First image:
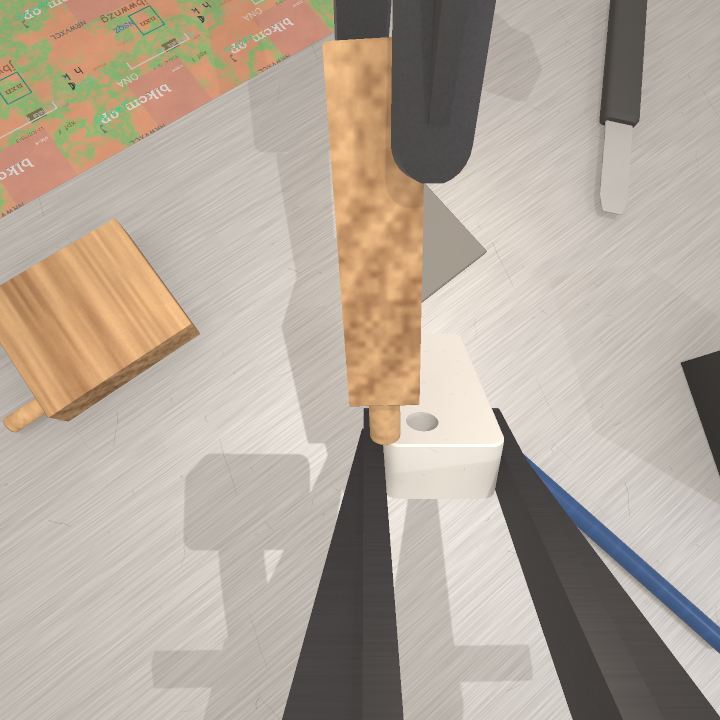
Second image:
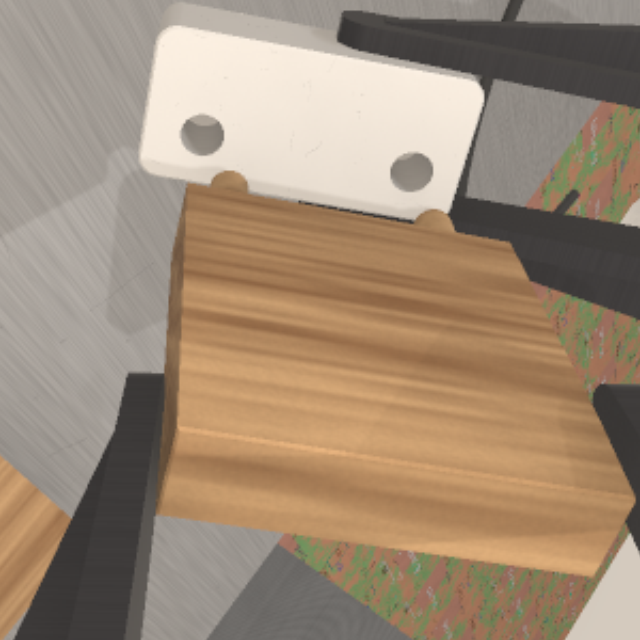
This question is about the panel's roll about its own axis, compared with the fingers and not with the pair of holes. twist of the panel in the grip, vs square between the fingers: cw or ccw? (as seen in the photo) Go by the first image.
cw

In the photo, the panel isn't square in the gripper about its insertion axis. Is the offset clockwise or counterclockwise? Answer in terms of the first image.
Clockwise

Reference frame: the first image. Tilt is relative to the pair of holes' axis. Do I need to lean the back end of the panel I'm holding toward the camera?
No.

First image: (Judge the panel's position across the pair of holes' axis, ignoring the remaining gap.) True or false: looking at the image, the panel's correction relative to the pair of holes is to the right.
True

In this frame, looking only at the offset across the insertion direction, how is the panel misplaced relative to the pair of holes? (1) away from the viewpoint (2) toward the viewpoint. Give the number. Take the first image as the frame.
2

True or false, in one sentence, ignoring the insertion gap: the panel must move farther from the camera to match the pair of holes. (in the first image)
True, it must move farther from the camera.

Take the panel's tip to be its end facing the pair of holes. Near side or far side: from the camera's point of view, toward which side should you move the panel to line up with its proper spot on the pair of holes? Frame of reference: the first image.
Far side

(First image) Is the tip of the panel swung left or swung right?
It's swung right.

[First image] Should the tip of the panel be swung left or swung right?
It should be swung left.

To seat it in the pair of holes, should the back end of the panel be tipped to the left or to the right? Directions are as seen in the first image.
right

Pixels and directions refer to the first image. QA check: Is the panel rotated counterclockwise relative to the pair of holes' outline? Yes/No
No

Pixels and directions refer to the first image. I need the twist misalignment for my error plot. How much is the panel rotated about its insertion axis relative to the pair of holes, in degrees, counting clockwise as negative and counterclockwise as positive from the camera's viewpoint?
-1.7°
